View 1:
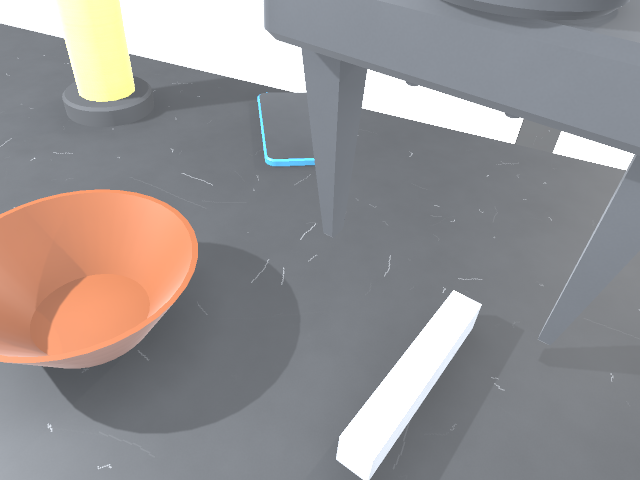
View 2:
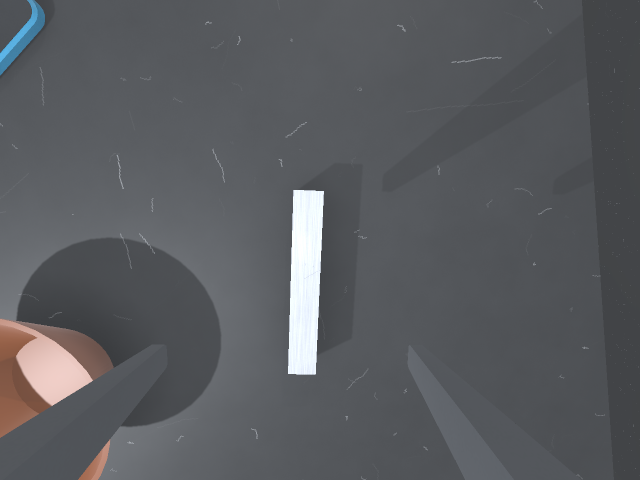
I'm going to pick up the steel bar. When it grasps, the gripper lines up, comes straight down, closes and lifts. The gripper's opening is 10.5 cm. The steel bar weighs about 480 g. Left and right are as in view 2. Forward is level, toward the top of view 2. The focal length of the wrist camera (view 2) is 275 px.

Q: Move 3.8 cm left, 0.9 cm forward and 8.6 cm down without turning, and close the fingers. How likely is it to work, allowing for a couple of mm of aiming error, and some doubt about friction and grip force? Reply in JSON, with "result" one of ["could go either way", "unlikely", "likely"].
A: {"result": "could go either way"}
